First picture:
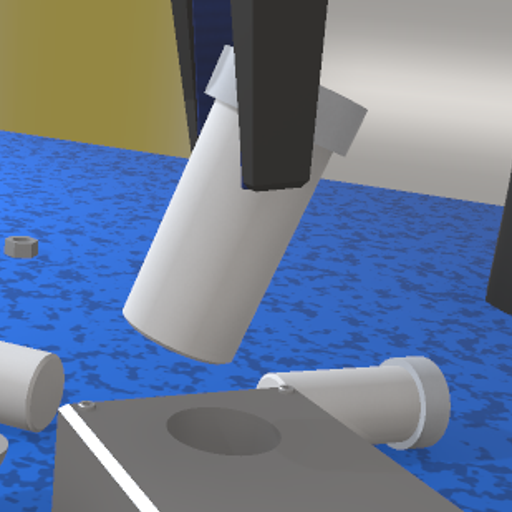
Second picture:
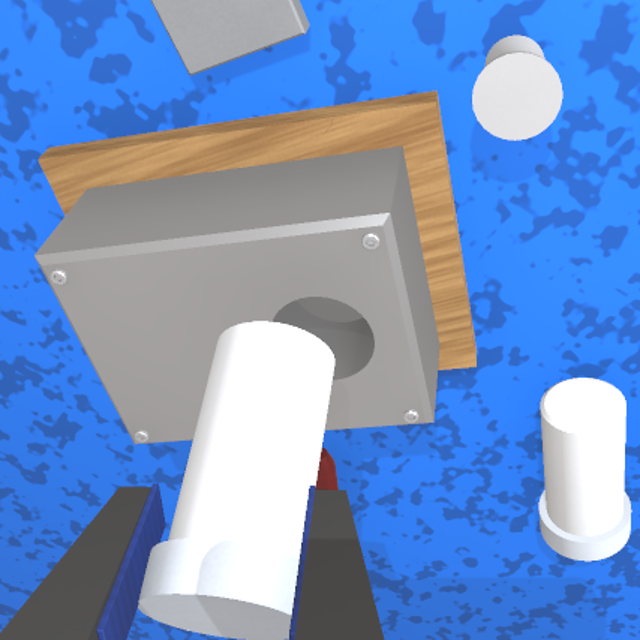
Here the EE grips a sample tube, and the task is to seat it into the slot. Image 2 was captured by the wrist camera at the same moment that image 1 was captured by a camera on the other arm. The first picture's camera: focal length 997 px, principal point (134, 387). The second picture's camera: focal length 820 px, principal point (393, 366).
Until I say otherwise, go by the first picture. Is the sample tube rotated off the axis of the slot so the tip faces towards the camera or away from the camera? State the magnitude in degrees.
5 degrees towards
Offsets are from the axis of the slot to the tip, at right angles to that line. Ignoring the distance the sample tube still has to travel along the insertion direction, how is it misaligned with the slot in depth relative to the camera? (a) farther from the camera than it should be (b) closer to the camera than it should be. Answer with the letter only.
b
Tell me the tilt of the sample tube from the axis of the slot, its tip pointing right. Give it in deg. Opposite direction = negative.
-18
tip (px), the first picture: (175, 338)
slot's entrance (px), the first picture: (223, 430)
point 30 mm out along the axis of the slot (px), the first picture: (239, 310)
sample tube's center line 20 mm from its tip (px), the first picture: (213, 256)
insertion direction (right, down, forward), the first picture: [-0.09, 0.92, 0.37]
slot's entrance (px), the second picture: (322, 340)
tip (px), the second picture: (277, 351)
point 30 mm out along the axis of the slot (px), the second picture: (302, 419)
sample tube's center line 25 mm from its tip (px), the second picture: (256, 451)
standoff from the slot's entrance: 25.0 mm
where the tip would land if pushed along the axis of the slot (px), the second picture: (296, 288)
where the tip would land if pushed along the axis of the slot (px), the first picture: (164, 440)
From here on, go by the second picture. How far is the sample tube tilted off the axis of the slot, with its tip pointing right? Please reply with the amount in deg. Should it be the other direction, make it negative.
-4
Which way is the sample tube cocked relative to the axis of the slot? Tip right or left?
left
